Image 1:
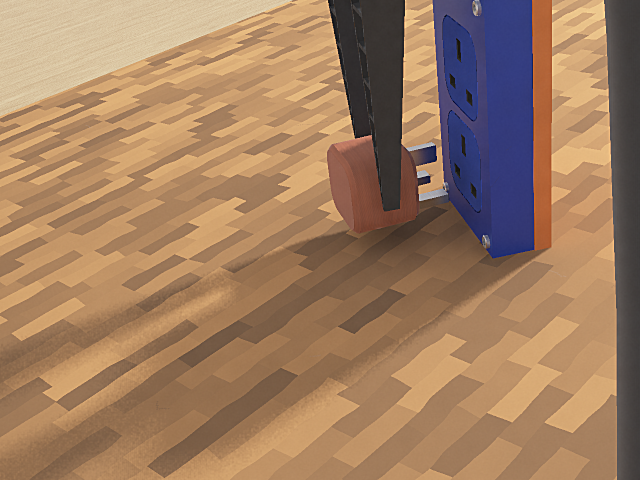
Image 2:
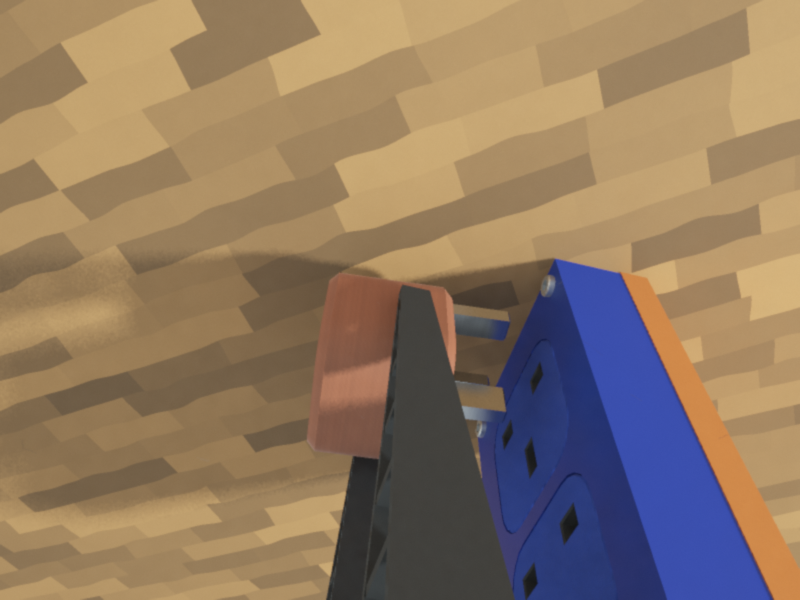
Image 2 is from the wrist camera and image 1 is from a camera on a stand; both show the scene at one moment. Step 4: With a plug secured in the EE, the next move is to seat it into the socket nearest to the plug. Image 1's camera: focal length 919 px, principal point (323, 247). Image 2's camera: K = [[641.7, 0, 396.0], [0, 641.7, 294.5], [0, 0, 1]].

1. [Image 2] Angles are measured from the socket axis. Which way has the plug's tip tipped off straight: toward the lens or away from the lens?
Toward the lens, by 3°.
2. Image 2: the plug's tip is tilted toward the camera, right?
yes
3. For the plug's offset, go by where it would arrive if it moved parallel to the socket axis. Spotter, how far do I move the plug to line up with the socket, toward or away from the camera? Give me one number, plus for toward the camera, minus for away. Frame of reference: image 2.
-3 mm
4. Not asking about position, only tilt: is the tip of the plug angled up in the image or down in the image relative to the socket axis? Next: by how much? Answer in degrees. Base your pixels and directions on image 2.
4° up
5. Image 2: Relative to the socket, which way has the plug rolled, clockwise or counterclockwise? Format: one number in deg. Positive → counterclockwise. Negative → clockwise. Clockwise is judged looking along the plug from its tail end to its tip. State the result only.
0
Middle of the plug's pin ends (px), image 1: (436, 166)
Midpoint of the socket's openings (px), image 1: (464, 161)
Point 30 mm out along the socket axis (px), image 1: (398, 174)
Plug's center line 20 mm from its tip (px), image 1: (394, 176)
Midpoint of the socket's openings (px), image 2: (526, 434)
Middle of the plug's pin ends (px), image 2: (500, 384)
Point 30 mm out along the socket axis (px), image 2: (412, 412)
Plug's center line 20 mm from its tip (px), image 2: (422, 373)
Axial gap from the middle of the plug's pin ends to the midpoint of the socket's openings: 10 mm
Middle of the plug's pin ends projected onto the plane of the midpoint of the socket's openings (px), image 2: (538, 391)
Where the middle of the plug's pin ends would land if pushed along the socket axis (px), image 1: (457, 162)
